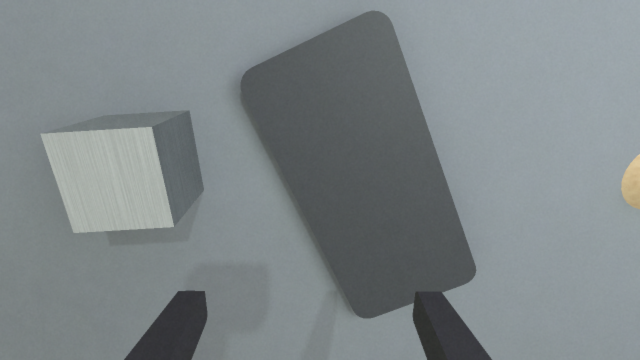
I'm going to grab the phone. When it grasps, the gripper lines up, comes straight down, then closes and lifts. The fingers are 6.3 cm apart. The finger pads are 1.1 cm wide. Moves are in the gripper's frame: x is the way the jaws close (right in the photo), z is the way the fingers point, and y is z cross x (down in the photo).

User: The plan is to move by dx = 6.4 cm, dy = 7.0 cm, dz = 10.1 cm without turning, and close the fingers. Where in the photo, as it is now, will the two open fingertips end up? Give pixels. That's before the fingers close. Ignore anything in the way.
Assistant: [361, 288] and [457, 288]

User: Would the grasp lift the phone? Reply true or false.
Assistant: false

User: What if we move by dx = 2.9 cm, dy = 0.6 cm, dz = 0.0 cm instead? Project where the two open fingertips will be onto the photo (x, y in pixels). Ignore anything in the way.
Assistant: [301, 319] and [503, 319]

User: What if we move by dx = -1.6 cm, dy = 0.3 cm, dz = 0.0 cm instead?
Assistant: [155, 310] and [362, 310]

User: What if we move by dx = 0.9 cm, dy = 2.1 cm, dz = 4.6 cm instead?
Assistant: [262, 274] and [402, 274]

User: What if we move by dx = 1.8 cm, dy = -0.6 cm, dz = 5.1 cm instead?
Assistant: [280, 212] and [424, 213]

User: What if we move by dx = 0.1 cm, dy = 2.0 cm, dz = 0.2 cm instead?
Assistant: [217, 350] and [409, 350]
